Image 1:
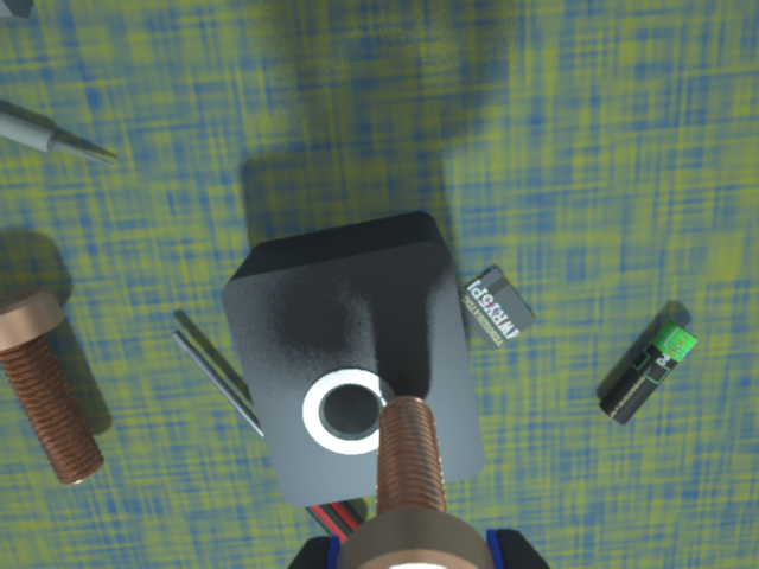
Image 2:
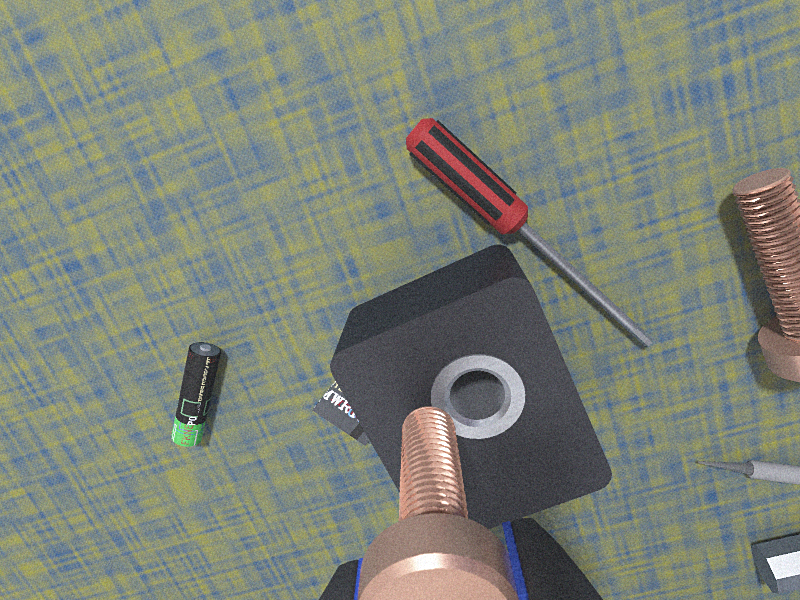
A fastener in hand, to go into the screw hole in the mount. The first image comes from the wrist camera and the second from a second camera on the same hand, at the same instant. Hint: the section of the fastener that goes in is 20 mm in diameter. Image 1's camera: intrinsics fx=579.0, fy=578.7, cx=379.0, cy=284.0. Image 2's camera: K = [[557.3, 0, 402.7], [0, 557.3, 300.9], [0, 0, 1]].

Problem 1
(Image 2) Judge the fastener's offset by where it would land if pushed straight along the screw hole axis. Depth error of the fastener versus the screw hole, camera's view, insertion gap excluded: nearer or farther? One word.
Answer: farther
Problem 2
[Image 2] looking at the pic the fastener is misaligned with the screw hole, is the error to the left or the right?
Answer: to the left
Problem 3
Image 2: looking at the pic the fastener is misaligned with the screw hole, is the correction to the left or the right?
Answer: to the right
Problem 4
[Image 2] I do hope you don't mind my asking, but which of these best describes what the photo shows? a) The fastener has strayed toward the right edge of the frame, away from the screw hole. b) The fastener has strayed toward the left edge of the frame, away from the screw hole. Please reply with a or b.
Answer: b
